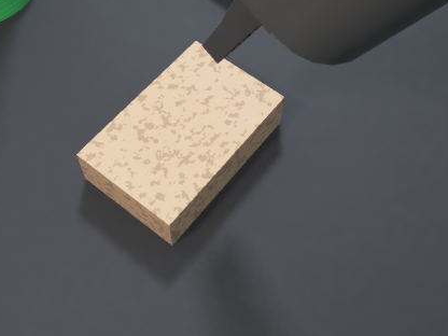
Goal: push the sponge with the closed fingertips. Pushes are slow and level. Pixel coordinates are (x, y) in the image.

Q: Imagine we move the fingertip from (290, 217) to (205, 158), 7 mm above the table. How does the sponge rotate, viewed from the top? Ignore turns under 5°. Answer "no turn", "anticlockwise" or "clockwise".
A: no turn
